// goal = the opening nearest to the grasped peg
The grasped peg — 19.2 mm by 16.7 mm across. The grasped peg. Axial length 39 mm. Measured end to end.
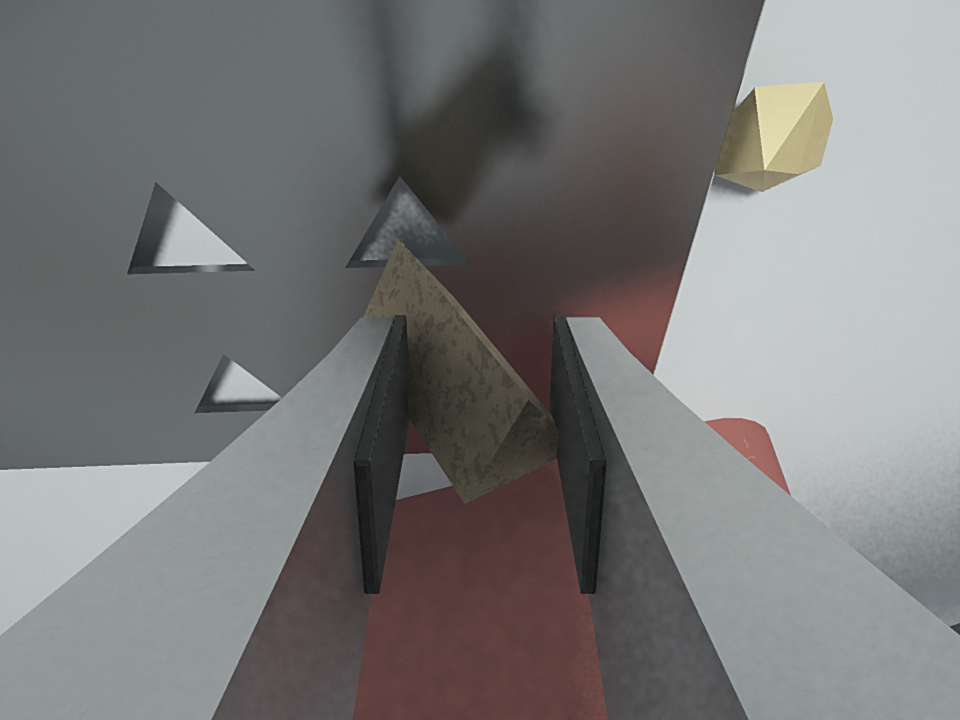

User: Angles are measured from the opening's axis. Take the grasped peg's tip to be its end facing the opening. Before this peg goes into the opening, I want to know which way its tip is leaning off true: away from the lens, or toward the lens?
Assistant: Away from the lens

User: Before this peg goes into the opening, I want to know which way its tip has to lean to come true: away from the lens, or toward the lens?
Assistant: Toward the lens

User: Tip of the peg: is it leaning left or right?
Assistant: Left.
